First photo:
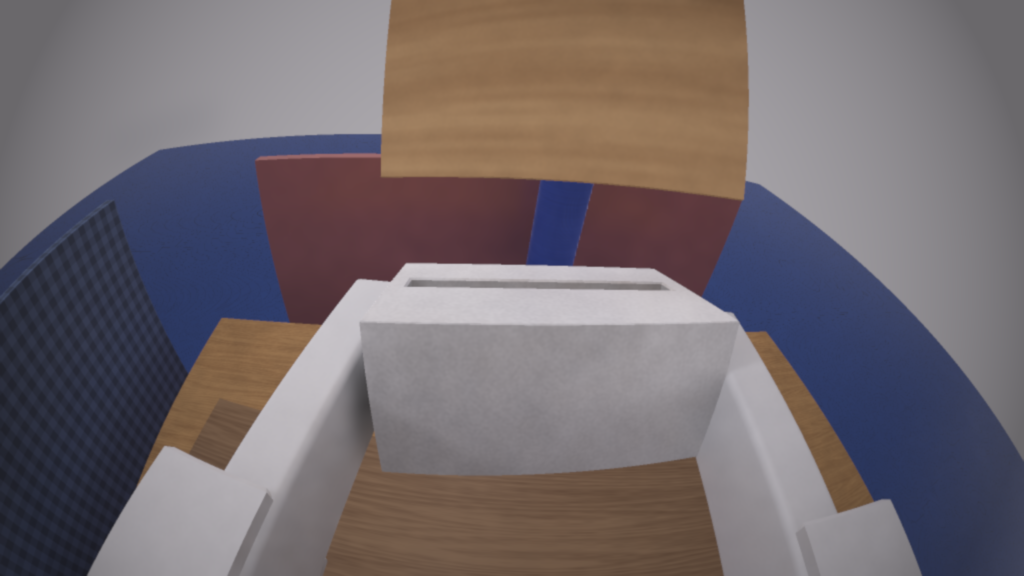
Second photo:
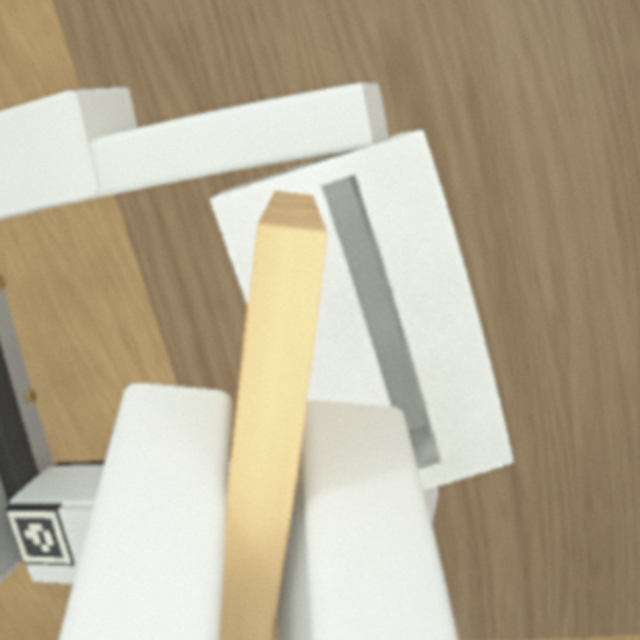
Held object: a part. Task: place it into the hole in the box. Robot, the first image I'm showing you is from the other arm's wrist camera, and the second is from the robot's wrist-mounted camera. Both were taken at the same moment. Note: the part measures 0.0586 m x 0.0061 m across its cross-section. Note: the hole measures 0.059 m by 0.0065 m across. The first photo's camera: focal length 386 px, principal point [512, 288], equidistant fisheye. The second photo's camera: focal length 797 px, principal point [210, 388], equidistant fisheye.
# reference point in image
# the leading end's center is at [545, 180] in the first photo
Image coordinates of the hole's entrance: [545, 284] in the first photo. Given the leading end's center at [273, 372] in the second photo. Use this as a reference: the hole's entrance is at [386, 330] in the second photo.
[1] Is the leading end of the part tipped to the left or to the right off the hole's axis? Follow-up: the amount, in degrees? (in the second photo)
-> 0°
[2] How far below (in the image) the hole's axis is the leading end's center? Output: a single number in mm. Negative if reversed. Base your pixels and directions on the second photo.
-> 2.5
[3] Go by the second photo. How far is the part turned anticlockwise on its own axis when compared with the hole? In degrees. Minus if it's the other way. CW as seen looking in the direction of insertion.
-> -25
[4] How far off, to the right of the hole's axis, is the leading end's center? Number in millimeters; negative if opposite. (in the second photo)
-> -20.6
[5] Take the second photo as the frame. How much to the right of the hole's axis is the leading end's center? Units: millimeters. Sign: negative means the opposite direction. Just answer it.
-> -20.6
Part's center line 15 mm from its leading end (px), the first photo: [549, 85]
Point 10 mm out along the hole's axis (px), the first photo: [548, 238]
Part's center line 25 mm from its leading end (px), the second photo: [267, 425]
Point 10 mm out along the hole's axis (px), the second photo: [392, 343]
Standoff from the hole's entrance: 22.3 mm
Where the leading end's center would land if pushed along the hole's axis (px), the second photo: [276, 340]
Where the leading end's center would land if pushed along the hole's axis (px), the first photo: [537, 317]
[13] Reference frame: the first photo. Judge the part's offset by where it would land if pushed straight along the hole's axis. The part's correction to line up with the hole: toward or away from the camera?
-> Away
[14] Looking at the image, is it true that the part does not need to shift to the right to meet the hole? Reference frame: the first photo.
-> No
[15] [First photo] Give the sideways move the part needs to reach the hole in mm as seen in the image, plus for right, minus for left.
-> +1.0 mm
